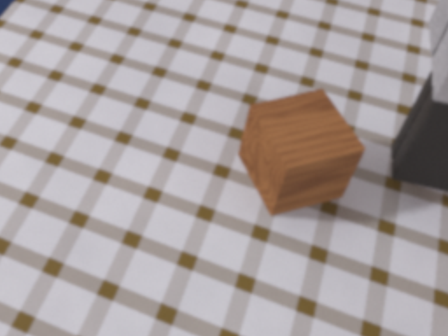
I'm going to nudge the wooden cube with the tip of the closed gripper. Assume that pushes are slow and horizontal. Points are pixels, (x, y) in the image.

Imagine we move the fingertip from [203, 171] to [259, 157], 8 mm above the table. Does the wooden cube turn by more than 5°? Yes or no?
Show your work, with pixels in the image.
In the image, it goes mostly right.
The center of mass is at [296, 151]. Projected to the push's height, it's at [292, 163].
The push's line passes above the center of mass.
Pushing right, above the center of mass, turns it clockwise.
Answer: Yes
